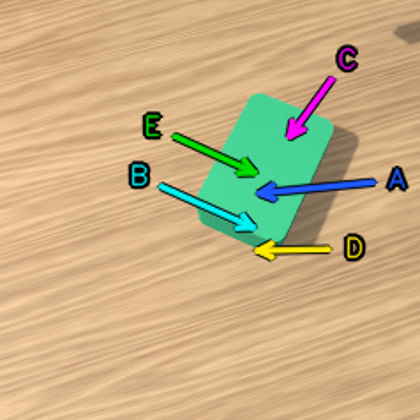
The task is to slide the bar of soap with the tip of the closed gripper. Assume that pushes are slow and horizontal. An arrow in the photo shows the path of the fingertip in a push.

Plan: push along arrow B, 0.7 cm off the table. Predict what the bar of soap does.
It slides, and turns counterclockwise by about 35° (seen from above).
